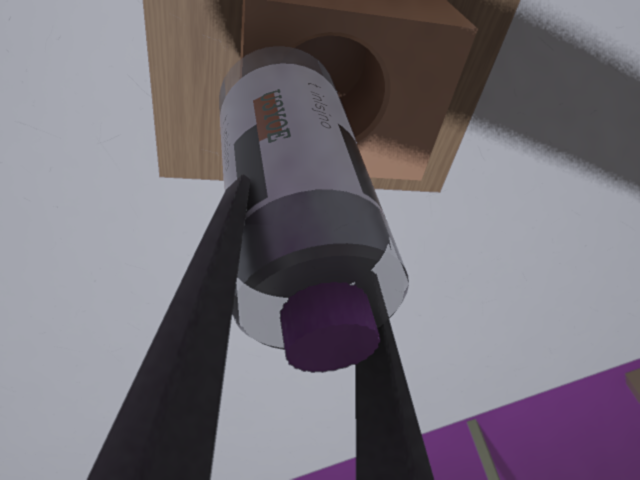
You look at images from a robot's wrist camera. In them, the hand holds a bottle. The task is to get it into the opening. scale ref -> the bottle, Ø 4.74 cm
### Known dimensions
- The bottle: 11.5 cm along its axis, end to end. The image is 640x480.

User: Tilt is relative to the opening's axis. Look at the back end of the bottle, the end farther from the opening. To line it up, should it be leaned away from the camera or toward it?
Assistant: Toward it
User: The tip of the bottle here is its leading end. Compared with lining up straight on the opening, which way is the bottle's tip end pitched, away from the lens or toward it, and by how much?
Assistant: Toward the lens, 5°
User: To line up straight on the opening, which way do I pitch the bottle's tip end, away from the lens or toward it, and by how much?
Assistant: Away from the lens, 5°
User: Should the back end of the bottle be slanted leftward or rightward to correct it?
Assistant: It should be slanted leftward.
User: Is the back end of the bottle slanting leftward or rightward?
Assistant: It slants rightward.
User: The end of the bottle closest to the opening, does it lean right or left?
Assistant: It leans left.
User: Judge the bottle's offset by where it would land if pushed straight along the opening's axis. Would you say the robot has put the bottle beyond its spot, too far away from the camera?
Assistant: No
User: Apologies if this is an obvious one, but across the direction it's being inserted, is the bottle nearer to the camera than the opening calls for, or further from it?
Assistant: nearer
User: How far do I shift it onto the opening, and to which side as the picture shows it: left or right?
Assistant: 21.6 mm to the right
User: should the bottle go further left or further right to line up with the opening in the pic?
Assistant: further right
